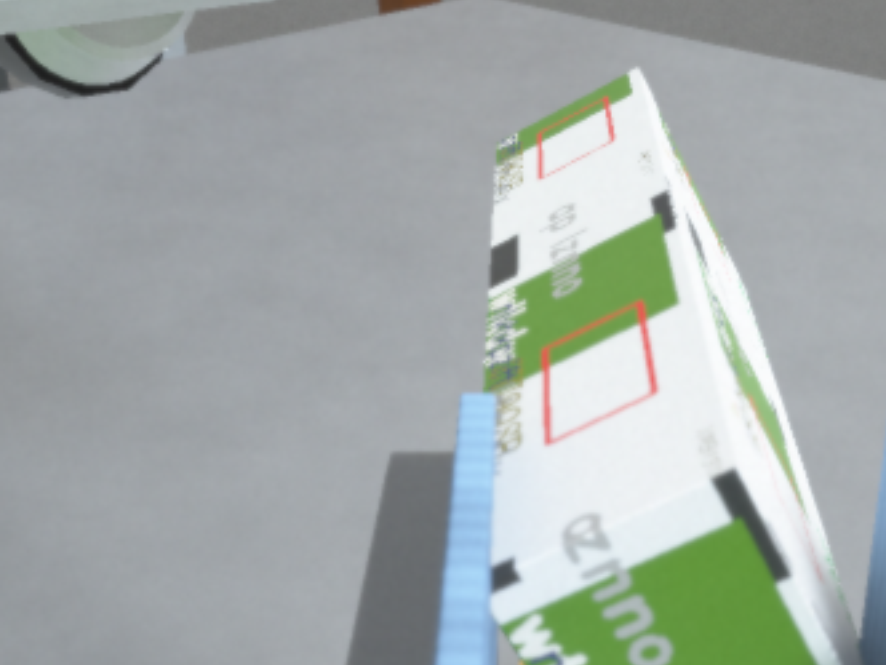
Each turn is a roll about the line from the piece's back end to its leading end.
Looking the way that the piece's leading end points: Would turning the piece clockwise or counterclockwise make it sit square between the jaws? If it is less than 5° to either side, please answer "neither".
clockwise
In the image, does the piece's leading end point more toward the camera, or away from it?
away
